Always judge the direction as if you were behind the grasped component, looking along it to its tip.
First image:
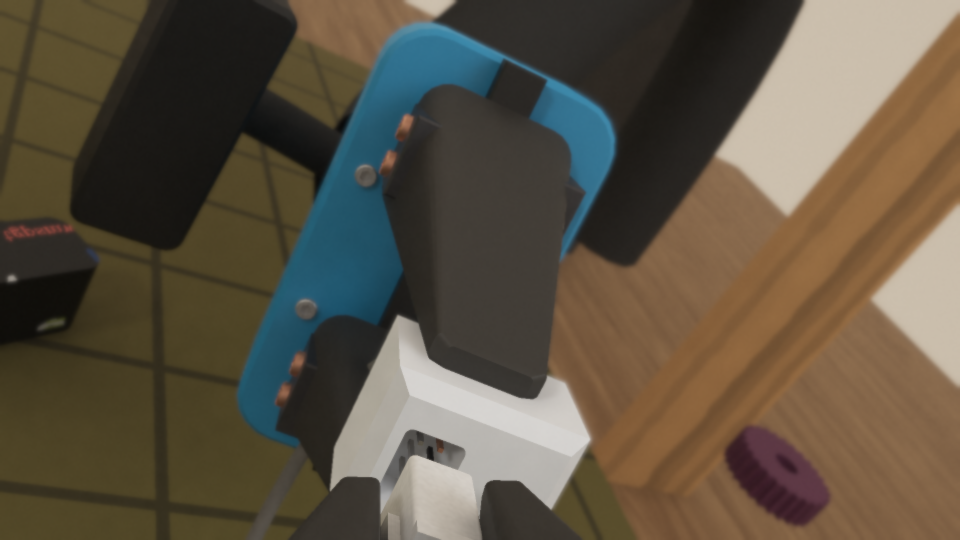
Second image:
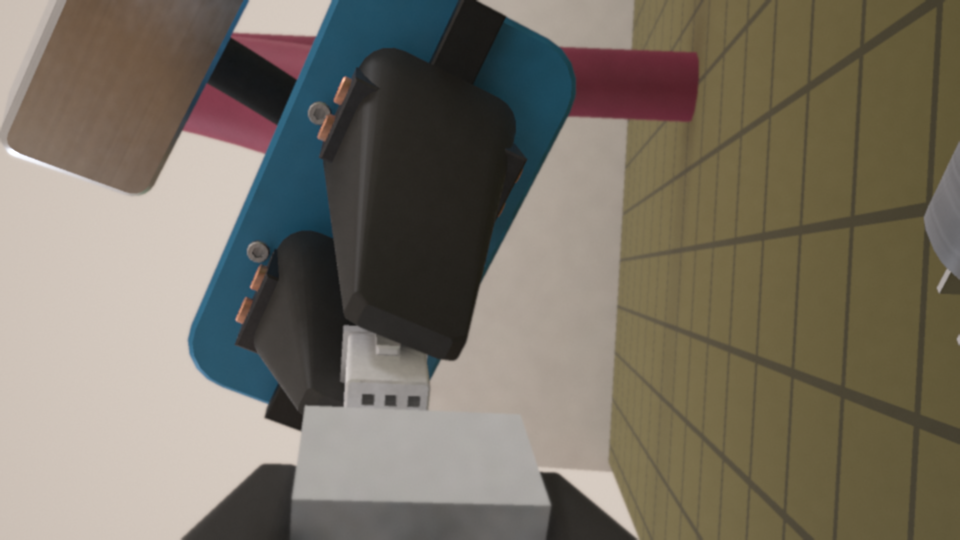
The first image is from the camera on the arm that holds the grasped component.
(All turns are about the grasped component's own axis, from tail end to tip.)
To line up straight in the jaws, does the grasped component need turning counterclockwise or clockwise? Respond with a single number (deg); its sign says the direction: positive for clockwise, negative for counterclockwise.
-20.4
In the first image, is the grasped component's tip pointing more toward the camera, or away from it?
Away
